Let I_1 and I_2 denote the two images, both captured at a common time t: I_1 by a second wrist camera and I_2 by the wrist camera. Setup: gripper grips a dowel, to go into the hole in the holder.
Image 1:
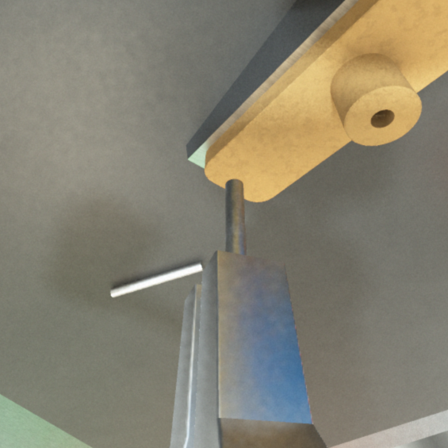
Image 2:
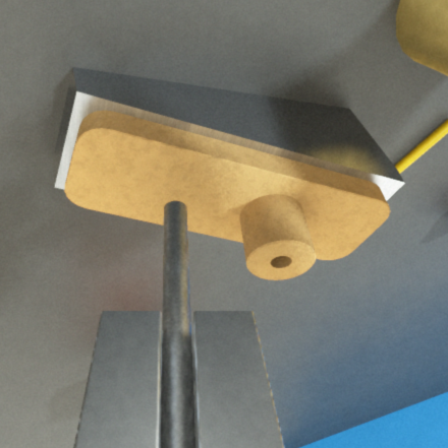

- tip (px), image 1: (234, 185)
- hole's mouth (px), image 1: (382, 119)
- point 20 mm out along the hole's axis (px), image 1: (413, 175)
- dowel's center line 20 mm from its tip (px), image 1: (235, 247)
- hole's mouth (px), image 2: (281, 262)
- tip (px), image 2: (175, 208)
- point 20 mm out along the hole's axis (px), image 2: (295, 330)
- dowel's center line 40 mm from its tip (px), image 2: (177, 401)
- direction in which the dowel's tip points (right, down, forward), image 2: [0.00, -0.70, 0.71]
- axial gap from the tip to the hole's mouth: 6.3 mm
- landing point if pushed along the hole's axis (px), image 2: (175, 187)
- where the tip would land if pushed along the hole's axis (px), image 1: (233, 168)
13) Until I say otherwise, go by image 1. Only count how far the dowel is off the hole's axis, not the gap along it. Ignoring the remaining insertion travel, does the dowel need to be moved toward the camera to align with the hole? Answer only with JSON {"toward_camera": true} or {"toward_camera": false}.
{"toward_camera": true}
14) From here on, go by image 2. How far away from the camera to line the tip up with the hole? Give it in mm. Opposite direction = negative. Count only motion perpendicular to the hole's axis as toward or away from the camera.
34.6
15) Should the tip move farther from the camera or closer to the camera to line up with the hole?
farther
